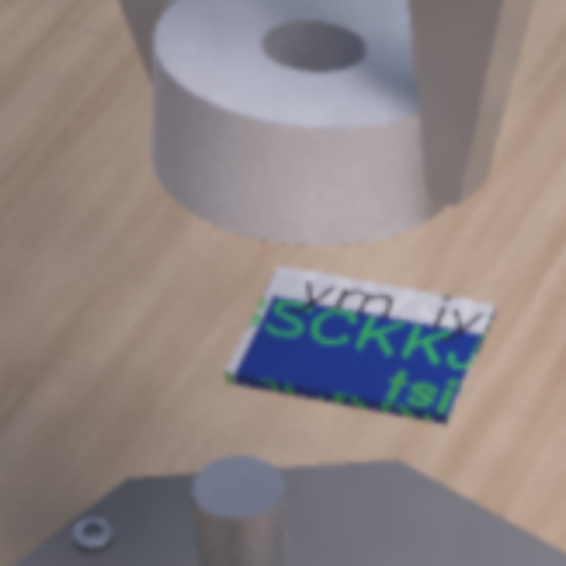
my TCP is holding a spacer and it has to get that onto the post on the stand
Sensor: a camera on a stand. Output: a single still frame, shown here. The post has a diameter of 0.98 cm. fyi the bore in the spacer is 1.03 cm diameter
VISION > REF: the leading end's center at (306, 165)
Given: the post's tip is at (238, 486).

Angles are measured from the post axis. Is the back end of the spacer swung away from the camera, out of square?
Yes

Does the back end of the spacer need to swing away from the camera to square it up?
No

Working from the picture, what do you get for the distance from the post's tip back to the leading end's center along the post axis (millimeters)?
34.5 mm

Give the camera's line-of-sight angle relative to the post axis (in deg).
47 deg

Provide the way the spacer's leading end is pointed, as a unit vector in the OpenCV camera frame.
[-0.09, 0.76, 0.65]

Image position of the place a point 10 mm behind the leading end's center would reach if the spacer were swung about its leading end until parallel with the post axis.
(303, 81)

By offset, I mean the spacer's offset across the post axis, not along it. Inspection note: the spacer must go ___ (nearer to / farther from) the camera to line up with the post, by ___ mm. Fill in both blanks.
Nearer to, 9.4 mm

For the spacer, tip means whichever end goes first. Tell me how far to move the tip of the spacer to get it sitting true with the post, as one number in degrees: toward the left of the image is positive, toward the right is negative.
-5°

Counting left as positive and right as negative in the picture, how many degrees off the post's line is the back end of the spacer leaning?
-5°

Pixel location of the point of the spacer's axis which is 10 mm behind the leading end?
(312, 75)

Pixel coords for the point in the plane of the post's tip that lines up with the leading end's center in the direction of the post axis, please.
(317, 423)

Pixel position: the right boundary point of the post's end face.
(284, 484)
